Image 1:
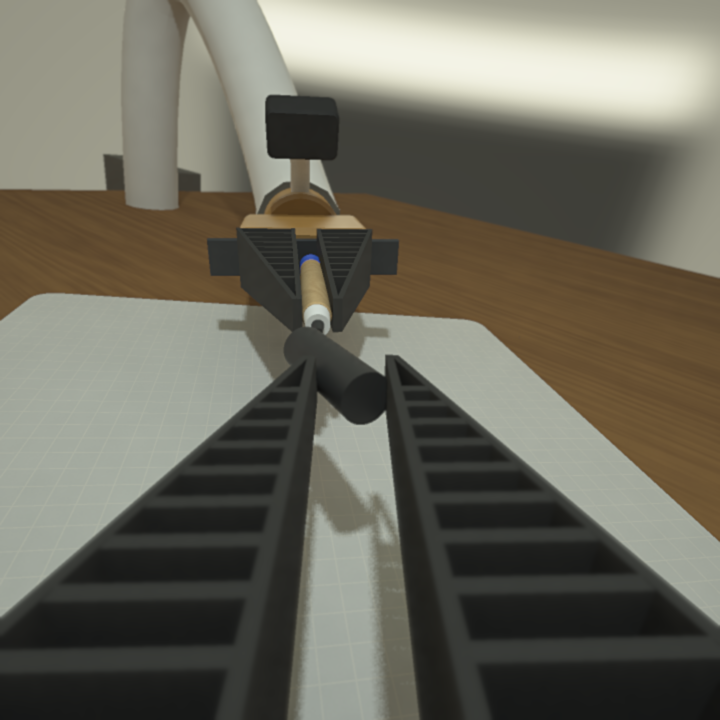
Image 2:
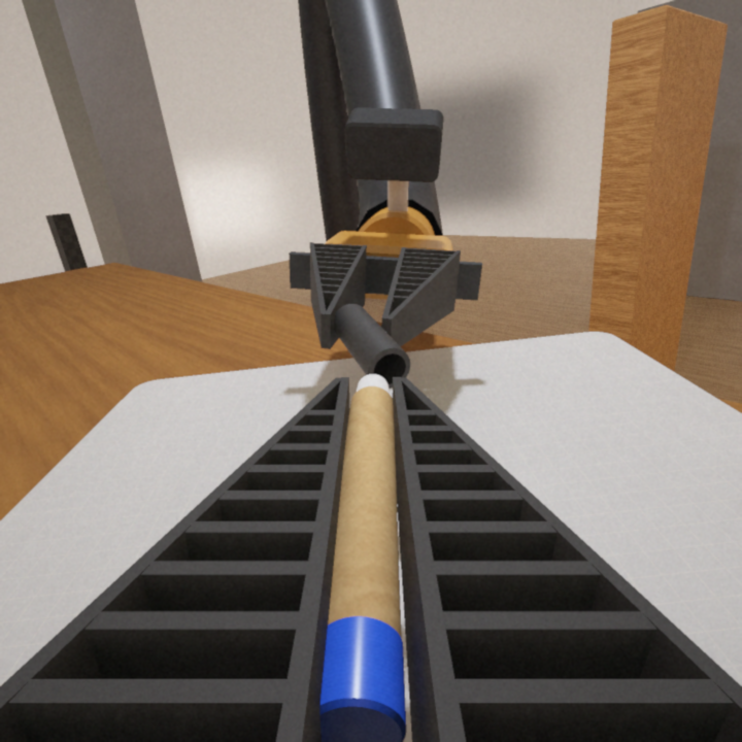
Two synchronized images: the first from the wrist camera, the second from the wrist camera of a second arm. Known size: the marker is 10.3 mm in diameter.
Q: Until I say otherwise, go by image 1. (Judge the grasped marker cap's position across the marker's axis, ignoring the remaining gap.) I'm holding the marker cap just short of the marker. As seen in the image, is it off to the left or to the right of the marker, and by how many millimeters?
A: To the left, 5.4 mm
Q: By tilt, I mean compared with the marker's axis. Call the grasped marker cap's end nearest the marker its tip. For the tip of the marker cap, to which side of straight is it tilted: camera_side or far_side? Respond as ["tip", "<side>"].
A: ["tip", "far_side"]
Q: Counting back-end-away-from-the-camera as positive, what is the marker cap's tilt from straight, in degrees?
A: -3 degrees
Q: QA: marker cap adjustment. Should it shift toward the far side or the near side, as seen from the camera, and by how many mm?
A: Near side, 1.1 mm
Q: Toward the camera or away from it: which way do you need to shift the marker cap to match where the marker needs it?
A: Toward
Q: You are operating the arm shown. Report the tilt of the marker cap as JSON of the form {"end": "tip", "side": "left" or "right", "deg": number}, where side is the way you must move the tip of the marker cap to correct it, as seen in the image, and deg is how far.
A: {"end": "tip", "side": "right", "deg": 21}
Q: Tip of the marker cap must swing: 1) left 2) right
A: 2
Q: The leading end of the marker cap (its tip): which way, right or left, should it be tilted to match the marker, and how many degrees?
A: Right, 21°
